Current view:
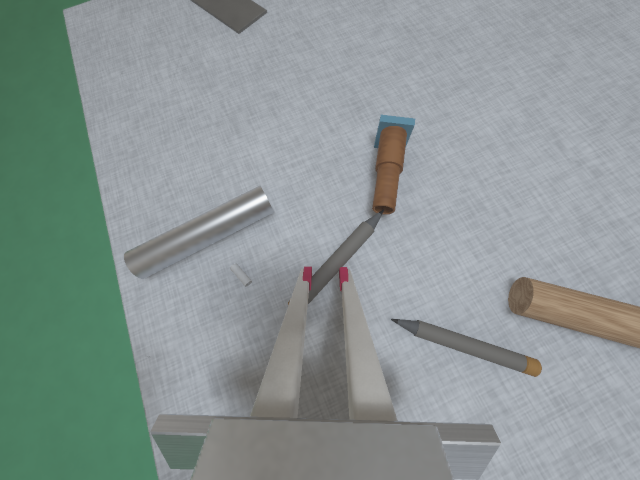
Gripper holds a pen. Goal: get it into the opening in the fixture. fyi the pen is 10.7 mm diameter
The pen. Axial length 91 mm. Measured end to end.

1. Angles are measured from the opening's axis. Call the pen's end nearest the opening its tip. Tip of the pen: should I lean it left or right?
Left.

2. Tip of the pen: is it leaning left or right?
Right.
